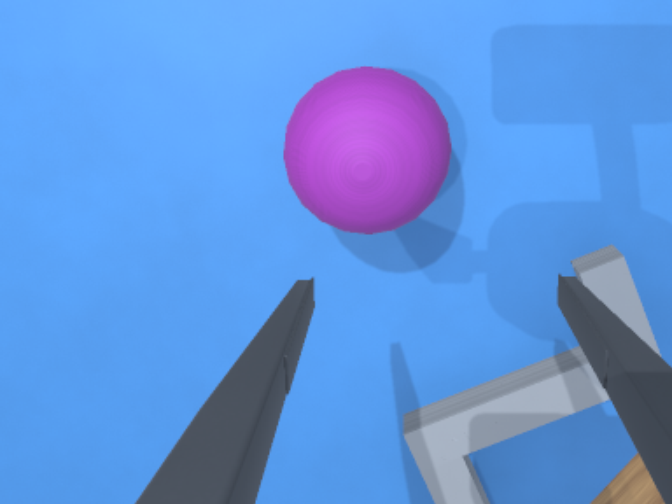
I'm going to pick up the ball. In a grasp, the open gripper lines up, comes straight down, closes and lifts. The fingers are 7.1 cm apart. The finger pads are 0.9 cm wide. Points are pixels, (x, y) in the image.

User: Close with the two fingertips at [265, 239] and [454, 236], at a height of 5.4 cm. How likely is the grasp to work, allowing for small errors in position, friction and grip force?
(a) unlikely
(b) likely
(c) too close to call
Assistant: a
